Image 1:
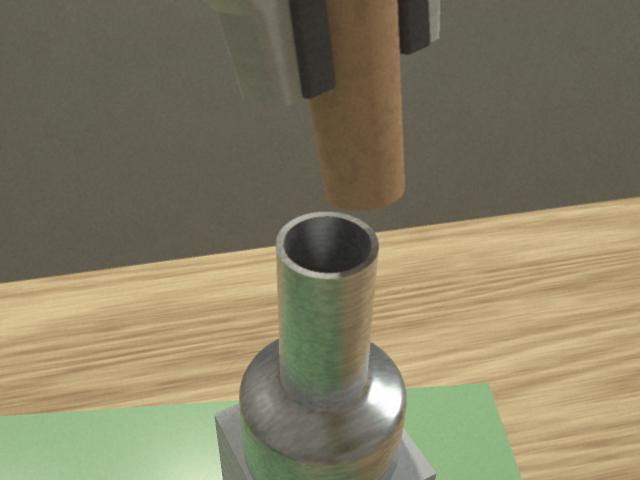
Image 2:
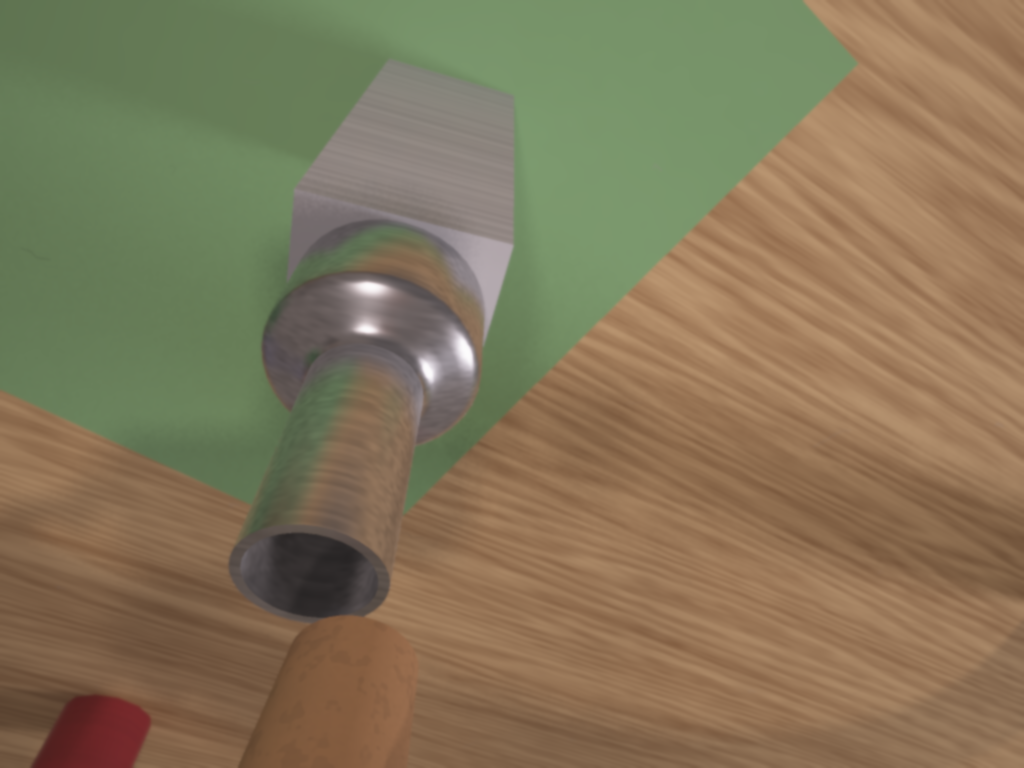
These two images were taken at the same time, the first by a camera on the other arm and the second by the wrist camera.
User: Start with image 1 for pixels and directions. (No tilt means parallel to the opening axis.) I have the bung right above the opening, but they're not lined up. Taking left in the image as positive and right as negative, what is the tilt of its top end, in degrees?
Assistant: 8.7°
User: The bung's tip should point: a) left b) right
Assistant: a
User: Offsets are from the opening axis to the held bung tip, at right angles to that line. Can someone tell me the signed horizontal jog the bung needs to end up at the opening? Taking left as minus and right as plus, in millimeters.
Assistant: -7 mm
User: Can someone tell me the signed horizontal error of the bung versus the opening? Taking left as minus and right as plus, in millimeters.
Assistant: +7 mm
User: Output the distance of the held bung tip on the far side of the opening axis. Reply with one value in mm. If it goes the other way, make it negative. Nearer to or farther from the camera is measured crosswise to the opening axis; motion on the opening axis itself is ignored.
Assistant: 4
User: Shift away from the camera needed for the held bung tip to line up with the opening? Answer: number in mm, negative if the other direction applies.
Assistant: -4
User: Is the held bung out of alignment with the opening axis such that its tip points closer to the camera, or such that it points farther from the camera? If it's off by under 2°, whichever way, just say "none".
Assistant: Closer
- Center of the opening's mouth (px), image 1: [327, 243]
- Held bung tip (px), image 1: [364, 191]
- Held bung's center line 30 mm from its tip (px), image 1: [349, 46]
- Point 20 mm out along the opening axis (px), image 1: [329, 164]
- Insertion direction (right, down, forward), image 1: [-0.02, 0.77, 0.64]
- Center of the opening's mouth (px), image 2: [310, 577]
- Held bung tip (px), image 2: [353, 664]
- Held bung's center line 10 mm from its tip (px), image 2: [334, 736]
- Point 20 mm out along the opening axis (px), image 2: [266, 725]
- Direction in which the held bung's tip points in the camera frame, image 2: [0.00, -0.42, 0.91]
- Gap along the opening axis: 11 mm
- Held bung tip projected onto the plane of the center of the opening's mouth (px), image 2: [369, 589]
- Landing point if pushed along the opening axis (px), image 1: [361, 233]
